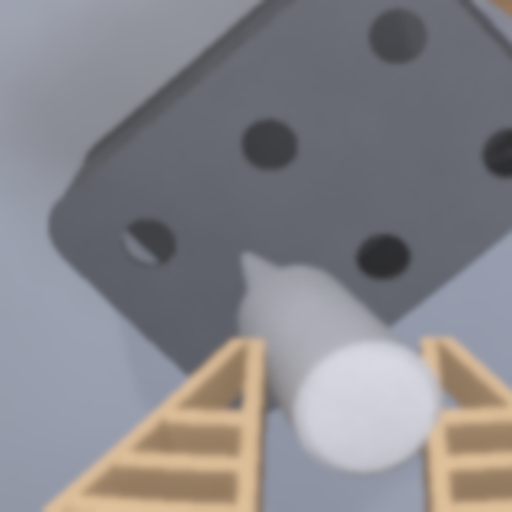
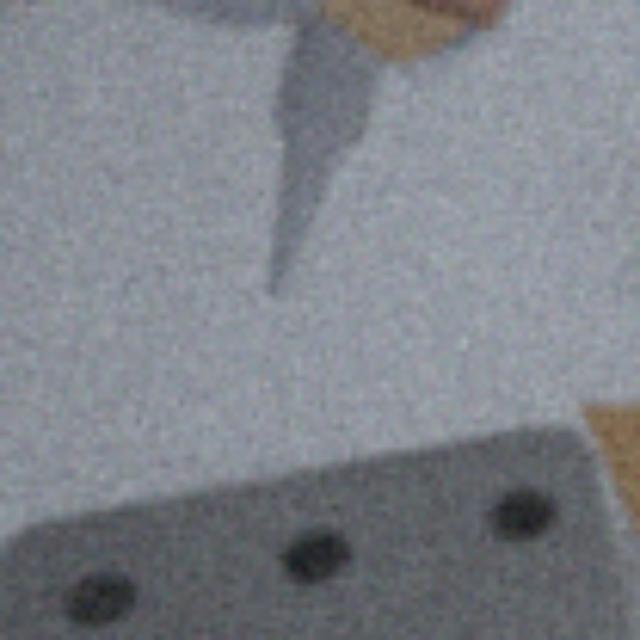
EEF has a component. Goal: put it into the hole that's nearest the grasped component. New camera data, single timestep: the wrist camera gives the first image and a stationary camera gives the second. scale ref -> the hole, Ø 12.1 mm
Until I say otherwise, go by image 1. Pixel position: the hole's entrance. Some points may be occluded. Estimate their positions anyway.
(269, 145)
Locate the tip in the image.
(247, 258)
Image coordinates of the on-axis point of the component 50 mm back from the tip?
(319, 349)
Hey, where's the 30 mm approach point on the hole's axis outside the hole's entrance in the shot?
(260, 199)
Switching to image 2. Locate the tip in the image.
(274, 294)
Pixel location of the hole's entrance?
(314, 556)
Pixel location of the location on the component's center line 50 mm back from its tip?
(337, 56)
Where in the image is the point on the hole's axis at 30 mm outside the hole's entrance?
(289, 439)
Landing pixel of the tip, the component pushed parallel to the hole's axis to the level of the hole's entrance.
(326, 544)
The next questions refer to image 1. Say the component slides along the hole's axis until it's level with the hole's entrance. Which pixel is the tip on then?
(270, 132)
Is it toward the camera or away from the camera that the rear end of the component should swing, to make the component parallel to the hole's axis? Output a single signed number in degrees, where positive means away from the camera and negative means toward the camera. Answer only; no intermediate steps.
15
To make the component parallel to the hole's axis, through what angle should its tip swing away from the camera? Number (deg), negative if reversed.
-15
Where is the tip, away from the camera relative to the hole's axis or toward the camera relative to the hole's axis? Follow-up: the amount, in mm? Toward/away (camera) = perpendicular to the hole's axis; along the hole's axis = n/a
toward, 3 mm
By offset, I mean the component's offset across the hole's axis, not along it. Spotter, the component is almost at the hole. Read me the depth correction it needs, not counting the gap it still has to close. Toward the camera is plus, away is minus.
-3 mm
